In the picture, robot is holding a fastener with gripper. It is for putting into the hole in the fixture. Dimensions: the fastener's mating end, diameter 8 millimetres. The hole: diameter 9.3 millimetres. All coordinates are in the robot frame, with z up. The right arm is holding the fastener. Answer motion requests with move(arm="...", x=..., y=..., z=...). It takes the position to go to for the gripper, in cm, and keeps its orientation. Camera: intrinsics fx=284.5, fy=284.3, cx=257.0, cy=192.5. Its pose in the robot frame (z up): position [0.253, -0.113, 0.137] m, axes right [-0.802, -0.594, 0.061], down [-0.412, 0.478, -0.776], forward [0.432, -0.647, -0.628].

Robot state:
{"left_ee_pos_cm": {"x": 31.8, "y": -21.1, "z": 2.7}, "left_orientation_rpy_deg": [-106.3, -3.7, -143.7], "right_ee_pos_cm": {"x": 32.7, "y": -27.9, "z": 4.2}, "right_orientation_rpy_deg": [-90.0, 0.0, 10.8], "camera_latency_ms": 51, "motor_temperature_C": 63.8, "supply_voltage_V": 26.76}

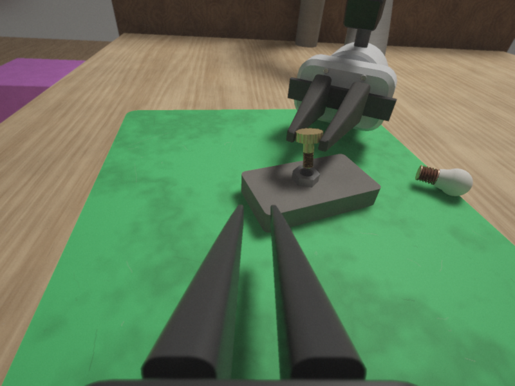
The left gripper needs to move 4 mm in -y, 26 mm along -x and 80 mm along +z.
move(arm="left", x=29.2, y=-21.5, z=10.7)
